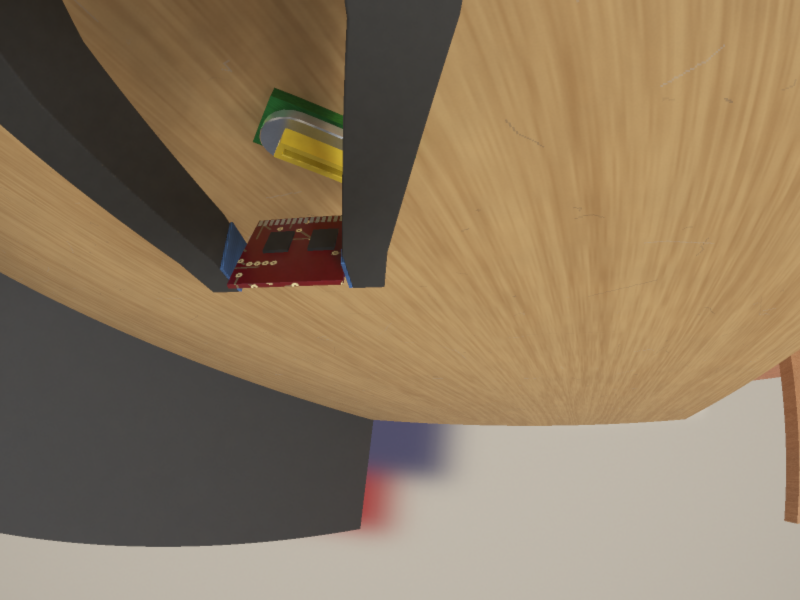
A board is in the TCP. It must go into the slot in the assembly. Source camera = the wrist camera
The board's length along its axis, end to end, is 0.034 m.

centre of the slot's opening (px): (329, 170)
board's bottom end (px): (306, 219)
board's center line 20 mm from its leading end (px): (293, 253)
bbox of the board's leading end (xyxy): [259, 214, 355, 224]
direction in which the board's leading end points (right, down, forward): [0.00, -0.66, 0.75]
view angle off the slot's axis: 52°
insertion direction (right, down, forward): [0.11, -0.92, 0.39]
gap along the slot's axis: 19 mm
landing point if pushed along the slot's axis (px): (318, 174)
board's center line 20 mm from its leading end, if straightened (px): (292, 272)
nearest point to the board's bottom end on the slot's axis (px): (317, 214)
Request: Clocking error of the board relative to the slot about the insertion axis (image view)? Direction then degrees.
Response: CCW 34 deg
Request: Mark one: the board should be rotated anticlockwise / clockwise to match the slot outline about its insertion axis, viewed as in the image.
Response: clockwise
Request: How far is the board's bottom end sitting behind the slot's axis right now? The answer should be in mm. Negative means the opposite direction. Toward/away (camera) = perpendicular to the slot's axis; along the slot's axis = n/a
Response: 4
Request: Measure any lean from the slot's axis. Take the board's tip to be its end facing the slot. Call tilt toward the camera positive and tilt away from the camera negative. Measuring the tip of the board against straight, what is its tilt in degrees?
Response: -27°
